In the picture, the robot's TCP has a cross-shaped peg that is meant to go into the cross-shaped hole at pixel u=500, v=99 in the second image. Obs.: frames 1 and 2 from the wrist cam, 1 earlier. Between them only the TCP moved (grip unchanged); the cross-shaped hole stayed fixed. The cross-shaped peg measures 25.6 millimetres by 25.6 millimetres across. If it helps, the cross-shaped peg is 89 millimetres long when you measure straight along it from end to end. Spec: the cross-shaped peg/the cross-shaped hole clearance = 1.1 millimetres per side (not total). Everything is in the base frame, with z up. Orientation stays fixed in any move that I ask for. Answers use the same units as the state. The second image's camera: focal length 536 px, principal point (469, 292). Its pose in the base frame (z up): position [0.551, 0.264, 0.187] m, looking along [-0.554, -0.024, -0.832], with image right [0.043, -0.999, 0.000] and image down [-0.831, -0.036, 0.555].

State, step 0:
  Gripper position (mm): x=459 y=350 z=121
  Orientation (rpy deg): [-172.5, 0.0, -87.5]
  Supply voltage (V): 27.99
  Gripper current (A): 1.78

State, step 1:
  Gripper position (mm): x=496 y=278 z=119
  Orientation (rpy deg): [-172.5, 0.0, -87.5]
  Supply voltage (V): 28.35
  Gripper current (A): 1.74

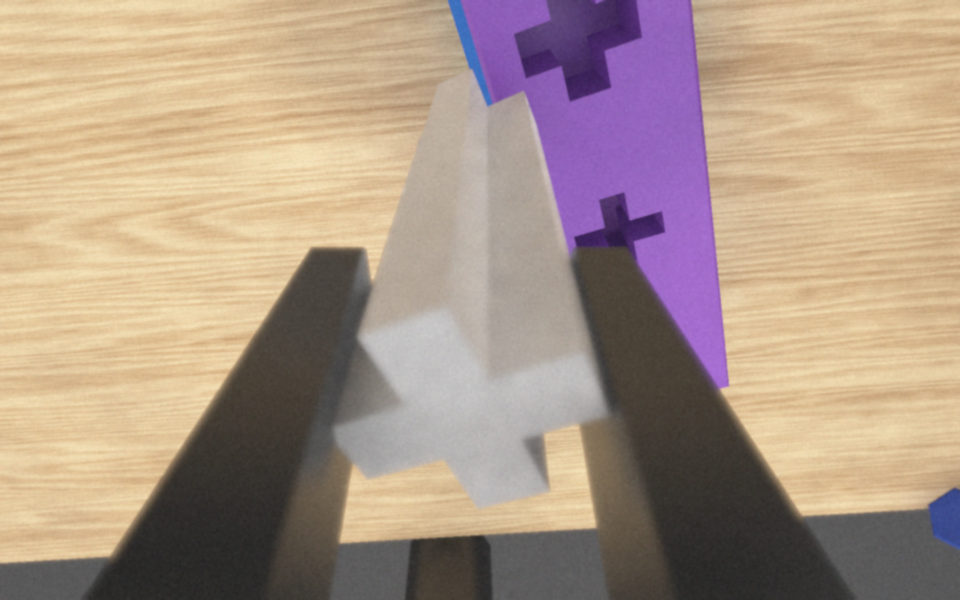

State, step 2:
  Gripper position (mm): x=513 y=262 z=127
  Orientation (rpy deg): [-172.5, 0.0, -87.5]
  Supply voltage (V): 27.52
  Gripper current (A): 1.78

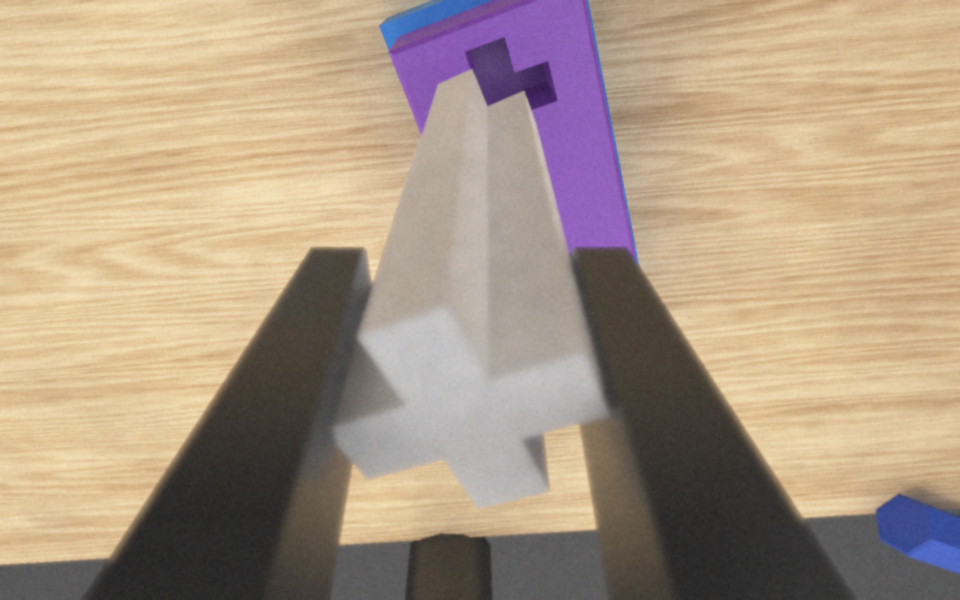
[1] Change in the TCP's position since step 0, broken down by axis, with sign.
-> x=54 y=-88 z=6
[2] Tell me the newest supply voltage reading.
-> 27.52 V
